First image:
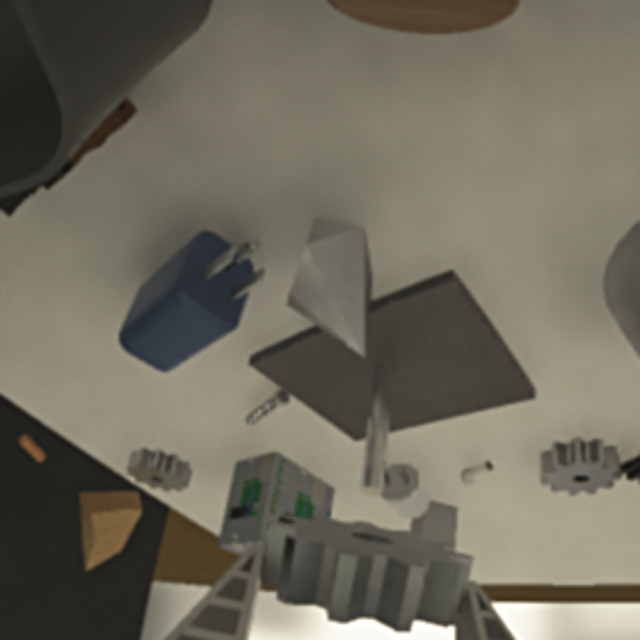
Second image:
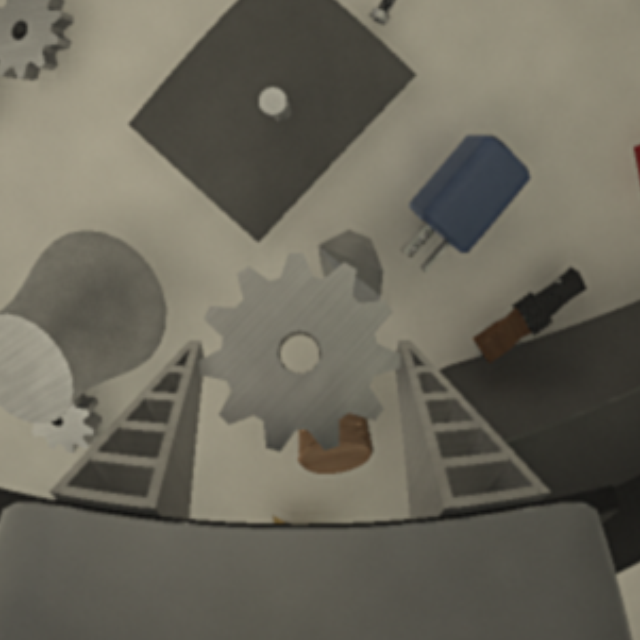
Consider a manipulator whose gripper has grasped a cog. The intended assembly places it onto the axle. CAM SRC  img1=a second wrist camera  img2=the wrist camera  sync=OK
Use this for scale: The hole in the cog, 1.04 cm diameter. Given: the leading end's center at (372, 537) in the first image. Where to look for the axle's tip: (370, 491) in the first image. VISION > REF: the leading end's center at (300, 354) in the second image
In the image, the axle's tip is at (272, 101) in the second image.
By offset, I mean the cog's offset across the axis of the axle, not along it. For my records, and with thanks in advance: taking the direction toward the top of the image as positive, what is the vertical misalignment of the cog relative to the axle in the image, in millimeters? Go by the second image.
-69 mm
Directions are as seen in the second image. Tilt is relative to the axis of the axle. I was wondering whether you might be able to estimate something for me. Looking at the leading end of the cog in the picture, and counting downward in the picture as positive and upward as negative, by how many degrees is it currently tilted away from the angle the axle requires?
+27.6°
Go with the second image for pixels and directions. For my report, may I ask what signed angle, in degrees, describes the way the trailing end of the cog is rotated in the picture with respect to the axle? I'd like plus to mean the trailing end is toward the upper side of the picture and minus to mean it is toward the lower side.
+27.6°
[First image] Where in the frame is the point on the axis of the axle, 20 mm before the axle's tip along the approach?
(364, 539)
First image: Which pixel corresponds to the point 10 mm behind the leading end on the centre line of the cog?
(364, 577)
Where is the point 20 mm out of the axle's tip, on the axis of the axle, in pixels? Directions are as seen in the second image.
(268, 95)
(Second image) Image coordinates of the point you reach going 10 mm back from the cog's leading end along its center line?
(299, 352)
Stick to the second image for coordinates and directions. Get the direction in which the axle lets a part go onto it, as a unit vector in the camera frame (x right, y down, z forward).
[0.01, -0.20, 0.98]
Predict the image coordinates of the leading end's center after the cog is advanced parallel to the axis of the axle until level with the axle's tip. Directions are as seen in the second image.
(301, 302)
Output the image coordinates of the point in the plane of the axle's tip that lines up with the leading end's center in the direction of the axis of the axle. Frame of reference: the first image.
(388, 393)
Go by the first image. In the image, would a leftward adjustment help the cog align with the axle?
Yes
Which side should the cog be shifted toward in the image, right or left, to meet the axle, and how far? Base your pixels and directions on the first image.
Left, 2 mm
